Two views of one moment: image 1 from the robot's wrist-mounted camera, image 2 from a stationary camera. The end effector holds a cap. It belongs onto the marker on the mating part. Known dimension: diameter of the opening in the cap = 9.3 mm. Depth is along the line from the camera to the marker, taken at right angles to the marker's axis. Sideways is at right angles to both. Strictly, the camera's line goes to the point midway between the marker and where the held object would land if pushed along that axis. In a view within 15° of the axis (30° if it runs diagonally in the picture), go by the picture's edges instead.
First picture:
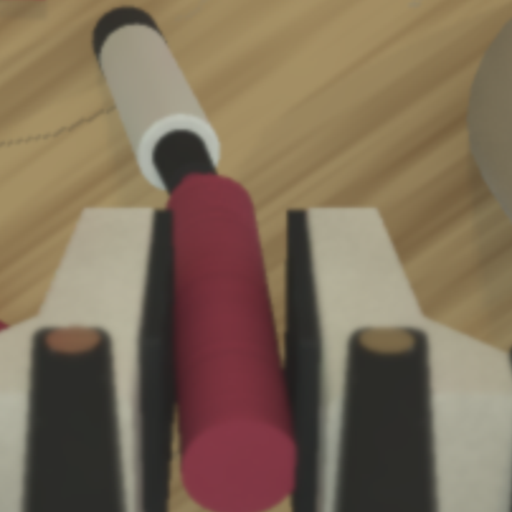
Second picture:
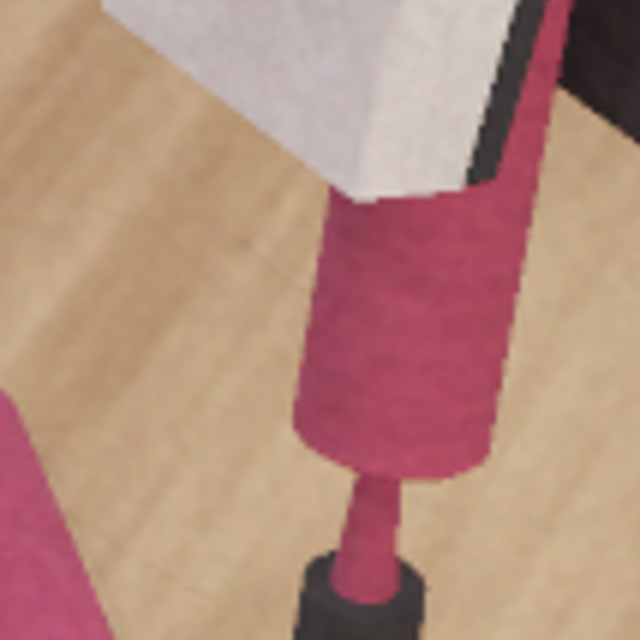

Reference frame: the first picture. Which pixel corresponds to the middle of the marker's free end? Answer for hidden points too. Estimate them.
[205, 210]
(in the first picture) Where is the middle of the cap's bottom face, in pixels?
[209, 213]
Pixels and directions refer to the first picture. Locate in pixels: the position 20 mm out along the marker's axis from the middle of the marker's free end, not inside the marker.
[237, 279]
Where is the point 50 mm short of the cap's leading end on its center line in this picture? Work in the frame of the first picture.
[240, 466]
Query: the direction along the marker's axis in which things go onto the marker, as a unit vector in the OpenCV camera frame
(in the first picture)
[-0.19, -0.36, 0.91]
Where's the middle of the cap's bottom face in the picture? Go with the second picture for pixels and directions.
[390, 438]
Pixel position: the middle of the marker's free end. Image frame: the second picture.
[378, 468]
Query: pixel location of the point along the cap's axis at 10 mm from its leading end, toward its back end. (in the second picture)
[418, 275]
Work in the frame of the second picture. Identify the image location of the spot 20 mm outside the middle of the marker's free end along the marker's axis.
[417, 164]
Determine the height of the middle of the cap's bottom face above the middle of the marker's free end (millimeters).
2.5 mm
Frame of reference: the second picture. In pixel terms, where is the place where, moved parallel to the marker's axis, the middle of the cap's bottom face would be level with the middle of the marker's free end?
[385, 475]
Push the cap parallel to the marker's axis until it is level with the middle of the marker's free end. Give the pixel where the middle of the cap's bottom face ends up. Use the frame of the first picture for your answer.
[205, 205]
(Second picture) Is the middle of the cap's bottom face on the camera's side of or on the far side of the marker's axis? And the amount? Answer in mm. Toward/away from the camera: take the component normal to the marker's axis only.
camera's side, 0.5 mm
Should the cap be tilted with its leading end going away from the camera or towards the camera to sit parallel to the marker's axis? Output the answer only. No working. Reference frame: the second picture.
away
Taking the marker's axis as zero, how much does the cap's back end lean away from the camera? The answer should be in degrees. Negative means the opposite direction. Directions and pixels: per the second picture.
8
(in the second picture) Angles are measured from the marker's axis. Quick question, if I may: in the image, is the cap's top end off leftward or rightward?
It is off 2° rightward.
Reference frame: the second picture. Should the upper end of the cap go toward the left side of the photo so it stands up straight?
Yes
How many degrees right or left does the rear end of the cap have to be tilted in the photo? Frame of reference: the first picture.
9° right.
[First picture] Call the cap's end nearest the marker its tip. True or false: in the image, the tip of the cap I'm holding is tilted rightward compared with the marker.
True
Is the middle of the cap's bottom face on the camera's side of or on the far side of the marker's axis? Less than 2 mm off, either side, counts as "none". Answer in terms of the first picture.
none
